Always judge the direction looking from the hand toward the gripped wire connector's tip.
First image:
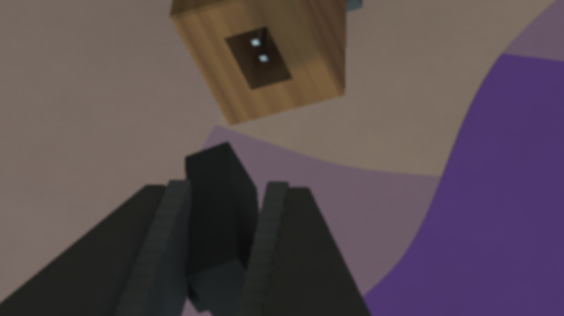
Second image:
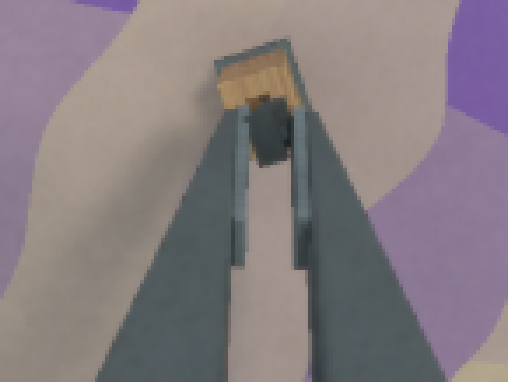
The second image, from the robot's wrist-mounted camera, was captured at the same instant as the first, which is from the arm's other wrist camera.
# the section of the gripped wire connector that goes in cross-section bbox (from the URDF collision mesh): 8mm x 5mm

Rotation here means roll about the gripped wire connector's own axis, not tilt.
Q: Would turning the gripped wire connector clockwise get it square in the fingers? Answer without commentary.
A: Yes
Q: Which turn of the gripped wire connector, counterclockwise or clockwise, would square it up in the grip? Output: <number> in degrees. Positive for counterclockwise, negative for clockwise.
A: -20
